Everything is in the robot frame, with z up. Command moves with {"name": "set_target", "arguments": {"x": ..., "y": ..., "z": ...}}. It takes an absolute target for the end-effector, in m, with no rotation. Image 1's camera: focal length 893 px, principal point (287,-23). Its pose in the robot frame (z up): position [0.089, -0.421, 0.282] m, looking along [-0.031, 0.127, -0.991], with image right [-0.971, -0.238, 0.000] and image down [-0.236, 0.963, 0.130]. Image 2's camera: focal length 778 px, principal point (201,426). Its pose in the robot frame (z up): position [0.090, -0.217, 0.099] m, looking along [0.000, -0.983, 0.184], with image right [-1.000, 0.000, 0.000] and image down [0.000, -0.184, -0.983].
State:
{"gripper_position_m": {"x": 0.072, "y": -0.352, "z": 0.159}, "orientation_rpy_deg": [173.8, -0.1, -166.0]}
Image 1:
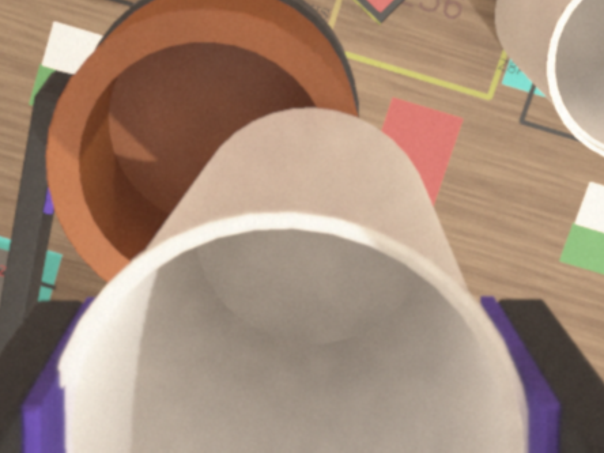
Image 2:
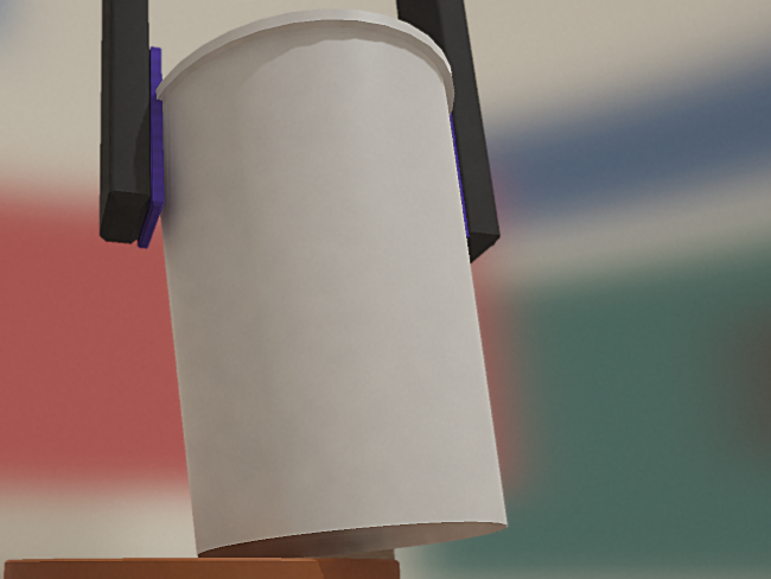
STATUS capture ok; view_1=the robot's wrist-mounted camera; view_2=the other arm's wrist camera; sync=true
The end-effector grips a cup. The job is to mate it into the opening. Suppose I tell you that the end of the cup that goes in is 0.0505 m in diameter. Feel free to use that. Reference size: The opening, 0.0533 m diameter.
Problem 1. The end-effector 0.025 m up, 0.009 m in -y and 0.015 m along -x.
{"name": "set_target", "arguments": {"x": 0.057, "y": -0.361, "z": 0.184}}
